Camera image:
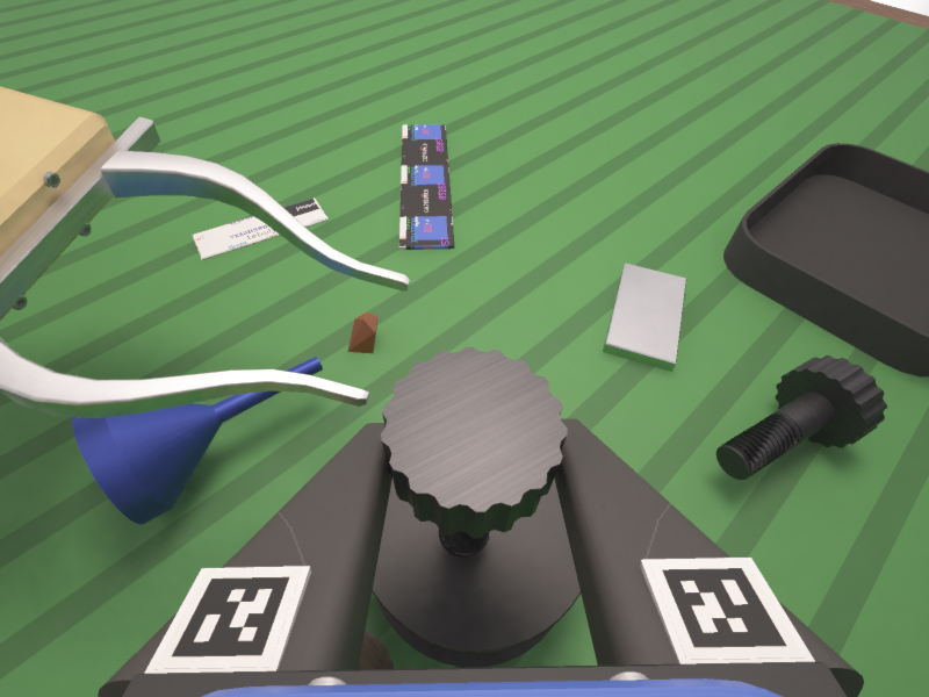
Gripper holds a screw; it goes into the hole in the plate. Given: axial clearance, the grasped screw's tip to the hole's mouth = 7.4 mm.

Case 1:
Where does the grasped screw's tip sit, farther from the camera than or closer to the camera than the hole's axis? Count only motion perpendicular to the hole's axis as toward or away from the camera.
Closer

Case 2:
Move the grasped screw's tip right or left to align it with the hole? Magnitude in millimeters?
Left, 0.6 mm

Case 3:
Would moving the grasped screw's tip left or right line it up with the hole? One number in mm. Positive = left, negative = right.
0.6

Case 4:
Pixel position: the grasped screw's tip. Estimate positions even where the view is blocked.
(465, 530)

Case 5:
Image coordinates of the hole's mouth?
(463, 531)

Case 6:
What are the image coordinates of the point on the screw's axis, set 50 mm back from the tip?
(470, 461)

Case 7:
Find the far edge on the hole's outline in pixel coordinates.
(465, 507)

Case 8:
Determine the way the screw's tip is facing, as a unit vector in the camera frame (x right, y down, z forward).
[-0.03, 0.61, 0.79]

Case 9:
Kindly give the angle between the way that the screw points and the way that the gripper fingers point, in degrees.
65°

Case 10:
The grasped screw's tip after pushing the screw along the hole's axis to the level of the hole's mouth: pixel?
(464, 538)

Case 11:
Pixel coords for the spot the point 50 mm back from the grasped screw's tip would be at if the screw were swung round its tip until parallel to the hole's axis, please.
(470, 461)

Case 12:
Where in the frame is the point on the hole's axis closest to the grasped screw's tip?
(463, 523)
